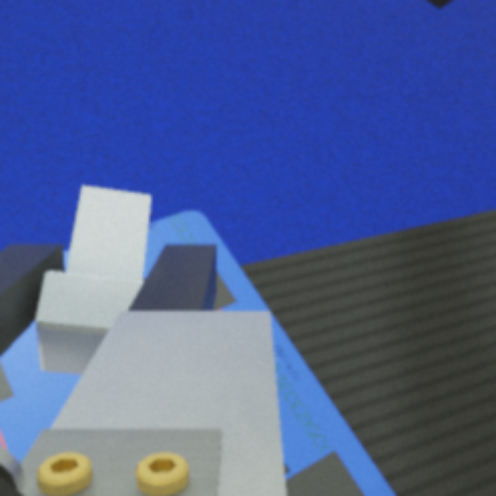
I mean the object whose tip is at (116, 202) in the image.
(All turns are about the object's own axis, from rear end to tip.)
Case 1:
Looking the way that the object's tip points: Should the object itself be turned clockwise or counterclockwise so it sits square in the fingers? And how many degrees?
13 degrees counterclockwise
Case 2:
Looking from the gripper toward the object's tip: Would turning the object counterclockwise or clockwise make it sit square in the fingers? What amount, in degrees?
13 degrees counterclockwise
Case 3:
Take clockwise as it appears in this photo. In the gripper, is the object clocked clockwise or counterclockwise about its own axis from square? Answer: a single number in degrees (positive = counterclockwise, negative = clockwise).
-13
